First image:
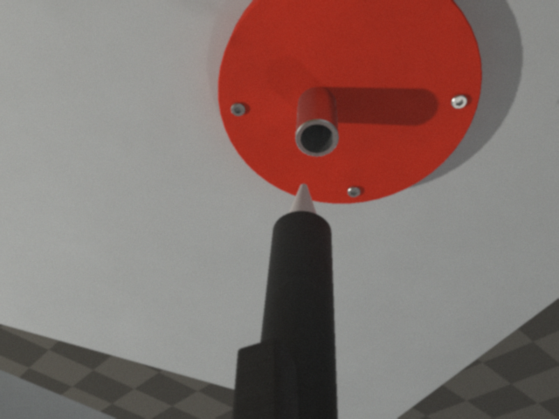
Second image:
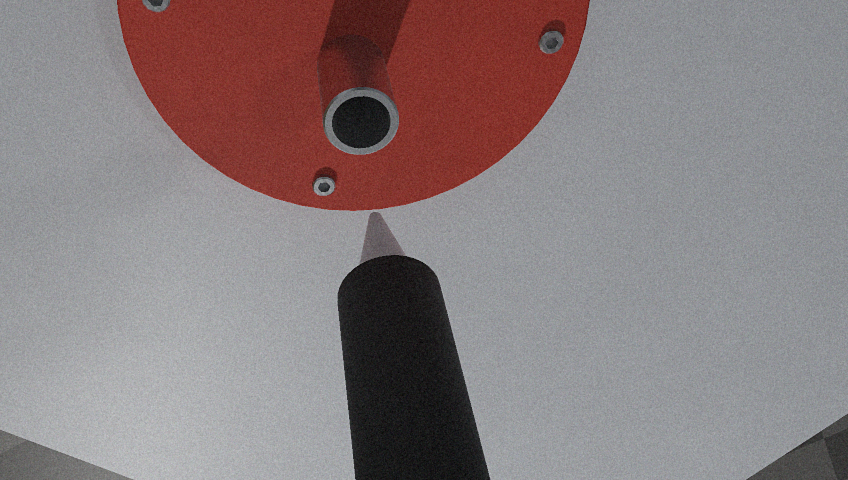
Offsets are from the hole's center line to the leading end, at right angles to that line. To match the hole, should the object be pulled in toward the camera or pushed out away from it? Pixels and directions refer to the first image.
Pulled in
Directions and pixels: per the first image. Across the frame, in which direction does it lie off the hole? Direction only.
left
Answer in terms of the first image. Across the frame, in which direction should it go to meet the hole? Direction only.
right
